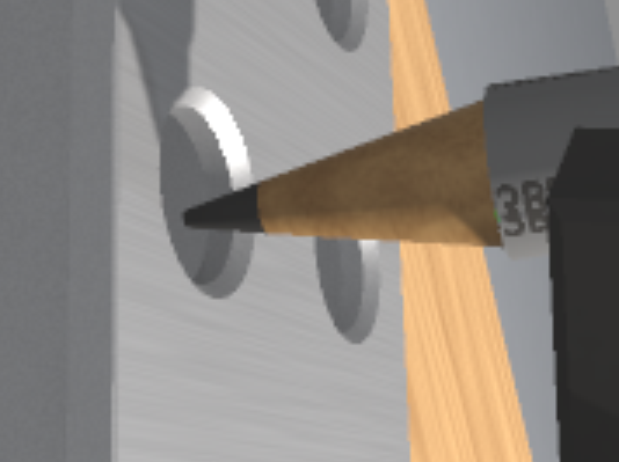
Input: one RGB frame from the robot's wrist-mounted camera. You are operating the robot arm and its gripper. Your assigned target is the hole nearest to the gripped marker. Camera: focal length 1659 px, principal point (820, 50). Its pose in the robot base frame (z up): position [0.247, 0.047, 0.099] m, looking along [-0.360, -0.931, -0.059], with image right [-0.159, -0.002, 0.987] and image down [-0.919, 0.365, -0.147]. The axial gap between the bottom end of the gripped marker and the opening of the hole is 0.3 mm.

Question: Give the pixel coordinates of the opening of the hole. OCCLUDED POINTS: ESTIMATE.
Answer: (210, 192)
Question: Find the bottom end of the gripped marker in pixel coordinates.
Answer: (186, 219)
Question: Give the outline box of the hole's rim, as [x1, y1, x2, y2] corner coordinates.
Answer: [167, 103, 248, 282]
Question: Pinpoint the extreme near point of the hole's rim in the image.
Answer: (169, 197)
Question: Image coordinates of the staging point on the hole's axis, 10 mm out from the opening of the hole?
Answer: (298, 179)
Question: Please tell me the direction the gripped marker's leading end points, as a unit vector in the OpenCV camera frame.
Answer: [-0.99, 0.14, -0.07]
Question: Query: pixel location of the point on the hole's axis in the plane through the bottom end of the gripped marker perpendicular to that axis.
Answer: (212, 191)
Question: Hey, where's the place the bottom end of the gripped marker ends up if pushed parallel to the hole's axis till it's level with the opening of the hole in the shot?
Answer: (183, 219)
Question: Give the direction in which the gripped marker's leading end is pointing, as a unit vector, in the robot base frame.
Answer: [0.05, 0.12, -0.99]
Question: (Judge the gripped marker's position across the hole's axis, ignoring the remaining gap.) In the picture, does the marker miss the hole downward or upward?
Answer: It misses downward in the picture.
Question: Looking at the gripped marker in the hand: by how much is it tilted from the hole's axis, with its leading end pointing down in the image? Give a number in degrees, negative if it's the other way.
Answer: 0.1
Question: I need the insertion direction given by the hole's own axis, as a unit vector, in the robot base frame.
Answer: [0.00, 0.00, -1.00]
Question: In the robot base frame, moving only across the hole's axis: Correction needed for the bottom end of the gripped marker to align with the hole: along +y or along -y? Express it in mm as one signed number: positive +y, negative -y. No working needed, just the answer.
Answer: -7.6
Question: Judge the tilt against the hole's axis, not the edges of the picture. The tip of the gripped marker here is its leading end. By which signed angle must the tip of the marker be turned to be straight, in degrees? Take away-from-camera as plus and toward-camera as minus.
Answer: +7.2°
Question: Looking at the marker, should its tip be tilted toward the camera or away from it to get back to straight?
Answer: away
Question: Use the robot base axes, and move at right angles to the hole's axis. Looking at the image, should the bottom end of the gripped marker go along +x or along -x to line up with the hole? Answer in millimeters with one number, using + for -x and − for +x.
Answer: 0.6
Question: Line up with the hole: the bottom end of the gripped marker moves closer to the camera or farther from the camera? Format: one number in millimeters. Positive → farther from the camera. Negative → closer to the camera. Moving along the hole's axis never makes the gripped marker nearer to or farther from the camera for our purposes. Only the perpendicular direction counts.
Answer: 7.3
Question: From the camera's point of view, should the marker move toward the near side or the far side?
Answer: Toward the far side.
